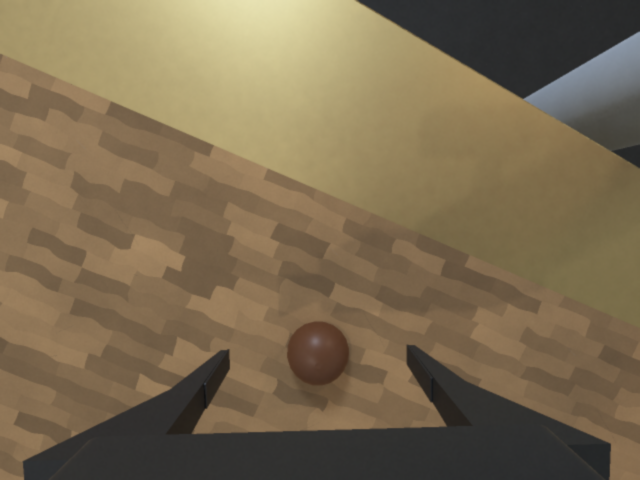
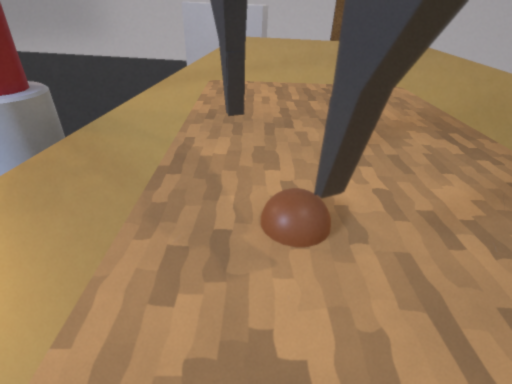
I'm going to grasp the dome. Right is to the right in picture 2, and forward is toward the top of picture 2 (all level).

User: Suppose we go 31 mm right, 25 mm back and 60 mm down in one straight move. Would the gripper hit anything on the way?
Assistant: Yes
